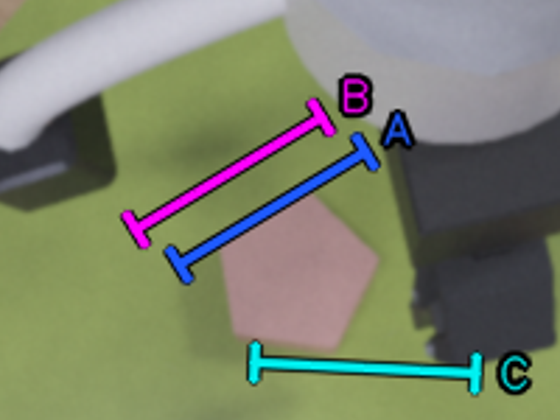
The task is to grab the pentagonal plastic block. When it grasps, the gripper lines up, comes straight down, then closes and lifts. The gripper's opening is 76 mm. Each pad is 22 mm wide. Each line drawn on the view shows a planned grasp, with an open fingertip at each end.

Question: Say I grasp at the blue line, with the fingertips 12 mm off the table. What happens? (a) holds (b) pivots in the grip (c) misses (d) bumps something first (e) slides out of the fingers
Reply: a
